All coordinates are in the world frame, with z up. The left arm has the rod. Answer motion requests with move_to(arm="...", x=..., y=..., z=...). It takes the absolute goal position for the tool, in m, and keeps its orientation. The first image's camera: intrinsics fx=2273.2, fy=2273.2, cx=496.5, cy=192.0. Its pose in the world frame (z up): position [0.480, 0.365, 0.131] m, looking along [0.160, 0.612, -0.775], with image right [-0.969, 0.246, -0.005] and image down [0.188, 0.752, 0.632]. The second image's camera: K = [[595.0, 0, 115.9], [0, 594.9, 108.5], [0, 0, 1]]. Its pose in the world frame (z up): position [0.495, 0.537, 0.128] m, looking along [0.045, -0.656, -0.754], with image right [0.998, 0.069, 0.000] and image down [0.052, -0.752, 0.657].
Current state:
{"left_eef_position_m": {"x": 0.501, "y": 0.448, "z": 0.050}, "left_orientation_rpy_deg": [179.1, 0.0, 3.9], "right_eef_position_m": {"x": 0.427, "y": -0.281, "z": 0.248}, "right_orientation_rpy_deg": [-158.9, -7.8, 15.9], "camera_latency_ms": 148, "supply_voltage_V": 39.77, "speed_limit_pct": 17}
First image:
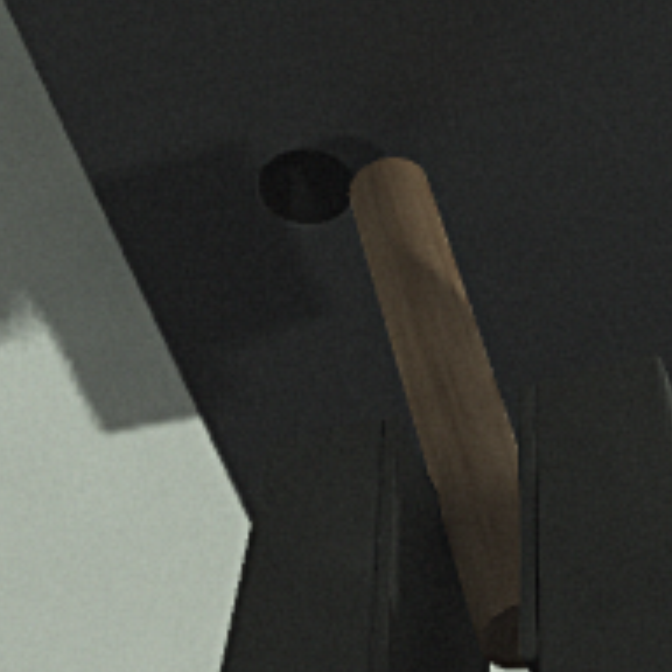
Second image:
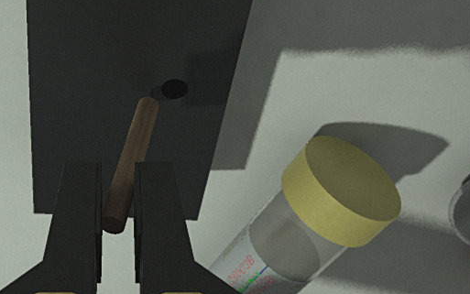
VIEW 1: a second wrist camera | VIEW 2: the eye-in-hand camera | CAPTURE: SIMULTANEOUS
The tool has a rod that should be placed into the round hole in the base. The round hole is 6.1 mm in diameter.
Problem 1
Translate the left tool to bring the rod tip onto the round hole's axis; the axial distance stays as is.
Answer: move_to(arm="left", x=0.507, y=0.450, z=0.050)
